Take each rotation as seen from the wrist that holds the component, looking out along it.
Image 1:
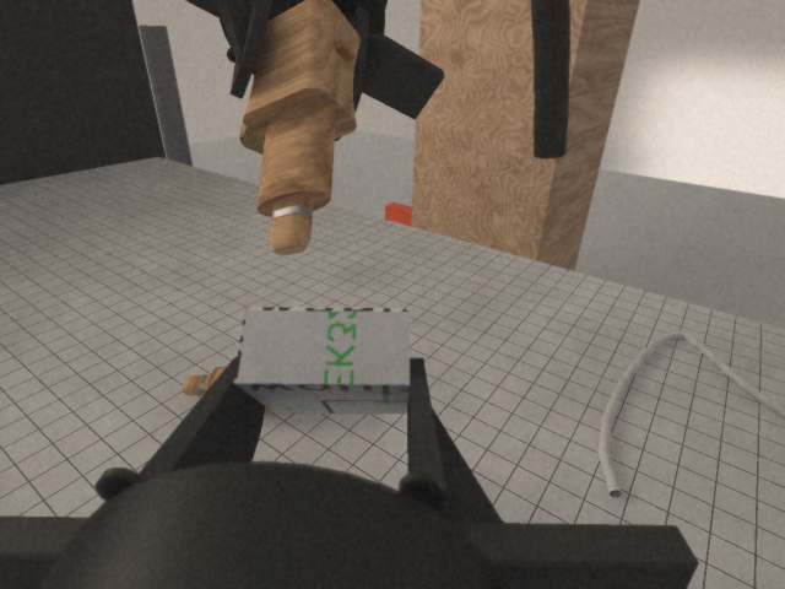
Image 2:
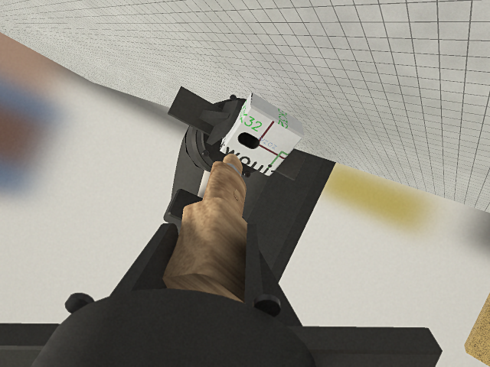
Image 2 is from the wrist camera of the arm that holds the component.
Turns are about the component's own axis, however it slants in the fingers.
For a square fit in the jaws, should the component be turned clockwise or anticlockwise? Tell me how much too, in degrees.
clockwise, 29°
